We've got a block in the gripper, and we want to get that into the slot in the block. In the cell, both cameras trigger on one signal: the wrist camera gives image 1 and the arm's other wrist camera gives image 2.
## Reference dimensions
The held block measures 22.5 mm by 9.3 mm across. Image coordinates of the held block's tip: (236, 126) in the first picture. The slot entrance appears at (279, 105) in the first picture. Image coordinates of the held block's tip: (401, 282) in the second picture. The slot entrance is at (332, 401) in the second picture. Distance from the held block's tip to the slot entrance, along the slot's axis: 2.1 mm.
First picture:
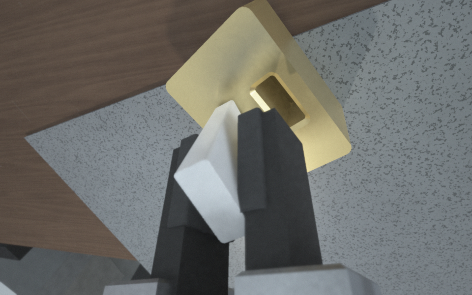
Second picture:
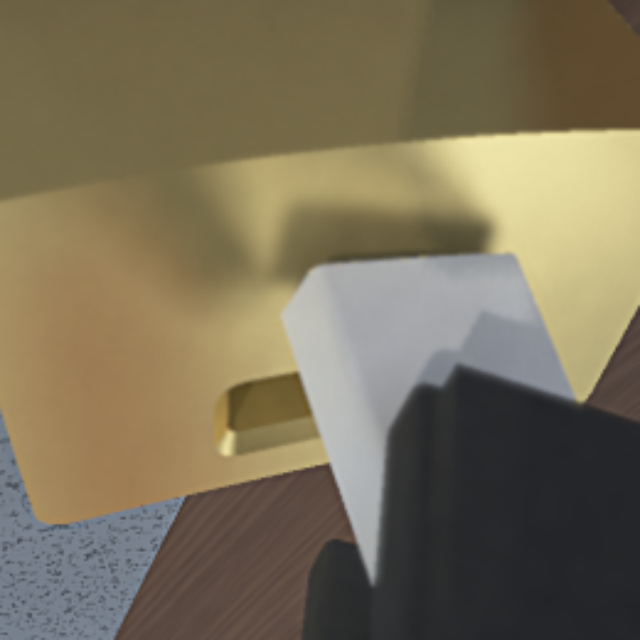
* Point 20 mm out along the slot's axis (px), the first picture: (274, 129)
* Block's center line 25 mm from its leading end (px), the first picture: (229, 149)
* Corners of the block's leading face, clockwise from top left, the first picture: (214, 109), (232, 99), (257, 142), (239, 151)
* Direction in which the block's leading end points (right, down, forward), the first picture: [0.09, -0.40, 0.91]
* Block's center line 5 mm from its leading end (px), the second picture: (418, 328)
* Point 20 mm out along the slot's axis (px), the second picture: (392, 556)
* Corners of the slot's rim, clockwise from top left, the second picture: (232, 395), (436, 356), (420, 408), (231, 448)
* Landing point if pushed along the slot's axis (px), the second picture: (394, 266)
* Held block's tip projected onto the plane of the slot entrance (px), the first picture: (237, 124)

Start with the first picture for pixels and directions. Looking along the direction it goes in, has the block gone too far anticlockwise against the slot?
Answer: No

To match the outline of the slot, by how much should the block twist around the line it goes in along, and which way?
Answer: Anticlockwise, 12°.

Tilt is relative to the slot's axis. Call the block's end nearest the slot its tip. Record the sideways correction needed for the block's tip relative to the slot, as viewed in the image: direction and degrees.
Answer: Right, 5°

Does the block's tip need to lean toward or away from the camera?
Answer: It needs to lean toward the camera.

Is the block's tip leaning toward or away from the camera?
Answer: It's leaning away from the camera.

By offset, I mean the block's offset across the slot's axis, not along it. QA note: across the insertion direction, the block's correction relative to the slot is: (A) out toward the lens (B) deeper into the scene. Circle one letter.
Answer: A

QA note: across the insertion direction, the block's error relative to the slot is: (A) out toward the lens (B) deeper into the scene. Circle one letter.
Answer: B

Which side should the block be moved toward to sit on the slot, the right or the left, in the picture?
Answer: right

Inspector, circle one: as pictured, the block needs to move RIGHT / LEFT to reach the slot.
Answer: Right

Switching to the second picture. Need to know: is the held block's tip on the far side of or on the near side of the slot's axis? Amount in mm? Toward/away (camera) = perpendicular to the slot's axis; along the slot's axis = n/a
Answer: 18.0 mm to the near side

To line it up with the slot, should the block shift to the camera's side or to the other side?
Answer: the other side
